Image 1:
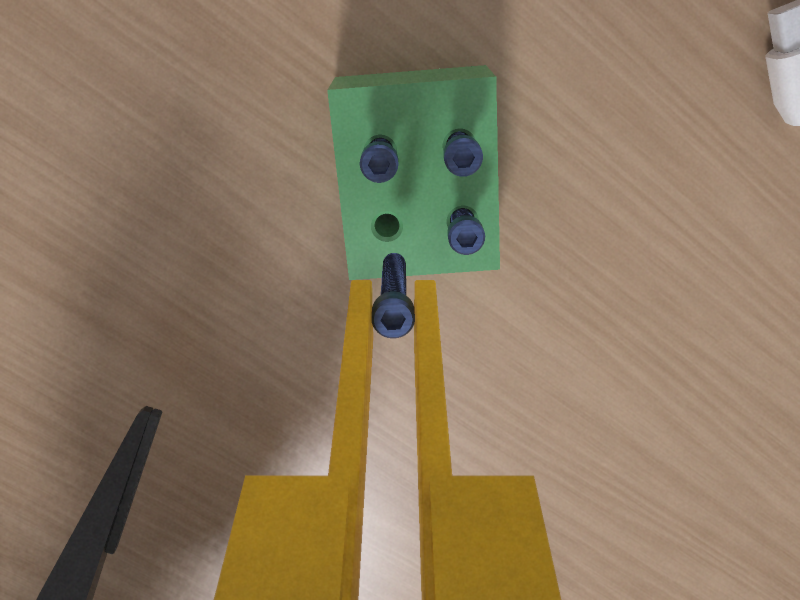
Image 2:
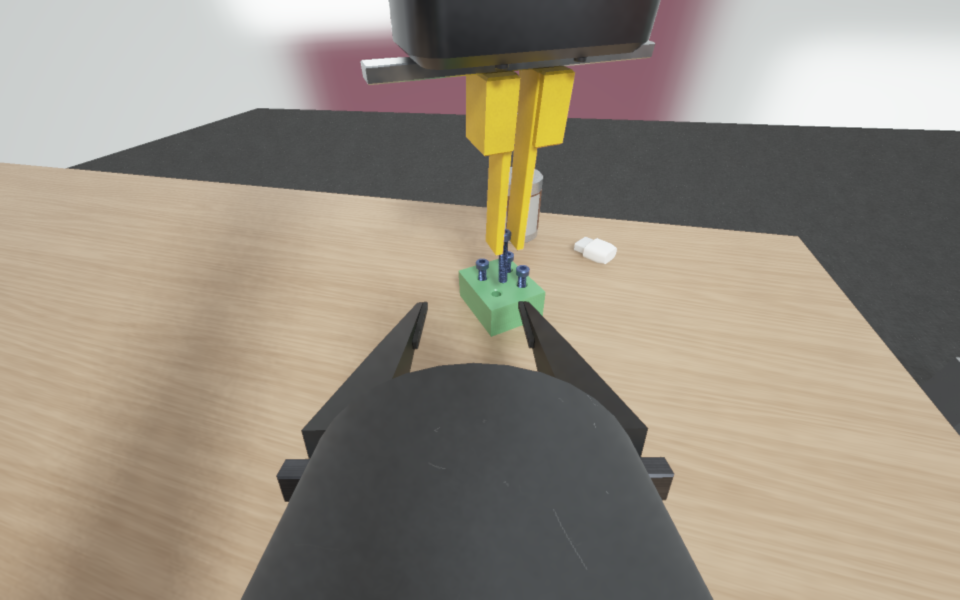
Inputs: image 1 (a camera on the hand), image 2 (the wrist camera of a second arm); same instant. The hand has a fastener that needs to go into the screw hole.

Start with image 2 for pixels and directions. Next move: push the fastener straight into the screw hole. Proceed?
Not yet. Shift the fastener 4.2 mm left and 3.9 mm away from the camera. Then push it straight in.
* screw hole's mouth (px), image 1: (386, 226)
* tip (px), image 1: (394, 263)
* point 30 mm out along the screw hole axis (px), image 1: (384, 268)
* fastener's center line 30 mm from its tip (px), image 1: (393, 310)
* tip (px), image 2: (502, 280)
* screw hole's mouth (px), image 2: (496, 292)
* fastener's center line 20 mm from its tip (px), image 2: (503, 254)
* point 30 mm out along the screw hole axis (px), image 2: (496, 255)
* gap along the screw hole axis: 13.0 mm
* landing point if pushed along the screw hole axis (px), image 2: (502, 296)
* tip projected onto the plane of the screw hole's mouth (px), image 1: (394, 245)
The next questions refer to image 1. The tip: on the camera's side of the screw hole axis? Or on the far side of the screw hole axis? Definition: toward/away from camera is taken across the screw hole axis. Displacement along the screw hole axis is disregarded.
far side
